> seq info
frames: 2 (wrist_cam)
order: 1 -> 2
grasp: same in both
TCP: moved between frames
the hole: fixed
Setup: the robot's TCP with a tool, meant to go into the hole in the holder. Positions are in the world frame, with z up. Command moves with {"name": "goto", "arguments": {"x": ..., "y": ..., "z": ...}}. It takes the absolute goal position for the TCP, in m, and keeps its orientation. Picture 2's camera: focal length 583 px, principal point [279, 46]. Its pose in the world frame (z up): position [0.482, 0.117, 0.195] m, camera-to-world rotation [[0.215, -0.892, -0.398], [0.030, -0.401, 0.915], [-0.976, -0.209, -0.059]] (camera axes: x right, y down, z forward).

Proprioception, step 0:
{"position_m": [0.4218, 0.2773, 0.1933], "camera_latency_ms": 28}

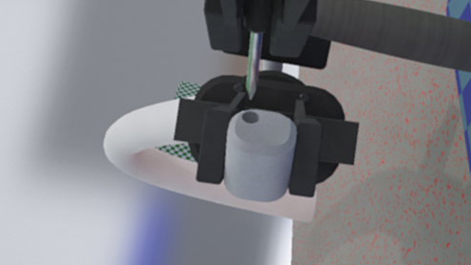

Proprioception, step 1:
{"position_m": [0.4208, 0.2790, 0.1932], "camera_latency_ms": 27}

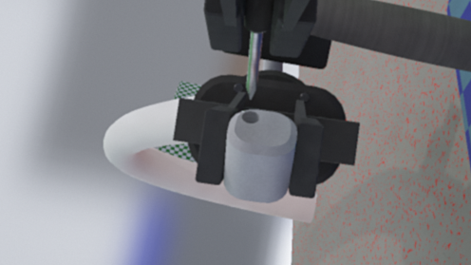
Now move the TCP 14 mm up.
{"name": "goto", "arguments": {"x": 0.4208, "y": 0.2790, "z": 0.2072}}

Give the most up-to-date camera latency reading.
27 ms

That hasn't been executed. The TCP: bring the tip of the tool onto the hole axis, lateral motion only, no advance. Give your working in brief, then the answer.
Now at [0.4208, 0.2790, 0.1932]
Move by [-0.0001, -0.0009, -0.0007]
x: 0.4208 - 0.0001 = 0.4207
y: 0.2790 - 0.0009 = 0.2781
z: 0.1932 - 0.0007 = 0.1925
Answer: {"name": "goto", "arguments": {"x": 0.4207, "y": 0.2781, "z": 0.1925}}
